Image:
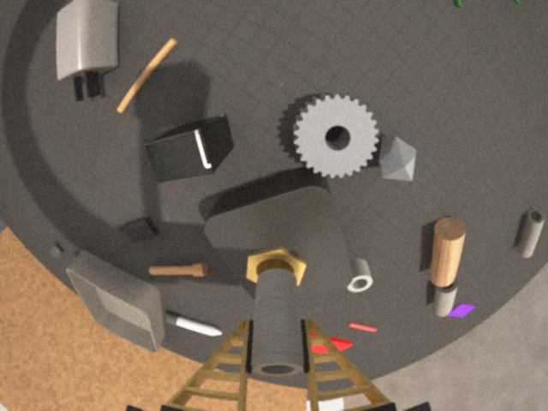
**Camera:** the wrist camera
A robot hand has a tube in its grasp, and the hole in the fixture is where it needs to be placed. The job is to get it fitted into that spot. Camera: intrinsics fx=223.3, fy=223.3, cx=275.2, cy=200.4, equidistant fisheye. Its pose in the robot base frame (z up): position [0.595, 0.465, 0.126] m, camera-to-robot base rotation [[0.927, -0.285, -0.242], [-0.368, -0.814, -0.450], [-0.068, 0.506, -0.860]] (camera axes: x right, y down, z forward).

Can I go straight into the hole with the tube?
No. Tilt the tube's rear end 4 deg to the left, pivoting on its tip. Shift the tube 1.6 mm to the left. Then push it straight in.
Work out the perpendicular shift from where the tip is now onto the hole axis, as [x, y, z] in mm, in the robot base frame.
[-1.5, 0.6, 0.0]
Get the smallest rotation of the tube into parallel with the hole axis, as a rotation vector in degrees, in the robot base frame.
[0, -4, 0]
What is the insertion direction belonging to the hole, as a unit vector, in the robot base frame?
[0.00, 0.00, -1.00]
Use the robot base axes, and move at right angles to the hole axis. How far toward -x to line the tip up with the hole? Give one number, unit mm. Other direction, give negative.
1.5
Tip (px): [276, 281]
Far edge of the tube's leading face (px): [275, 293]
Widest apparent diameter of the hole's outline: 39 px
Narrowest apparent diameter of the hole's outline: 25 px
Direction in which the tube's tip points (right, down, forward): [0.00, -0.49, 0.87]
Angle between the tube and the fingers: 0 deg
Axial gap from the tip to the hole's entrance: 8.0 mm
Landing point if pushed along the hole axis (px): [277, 272]
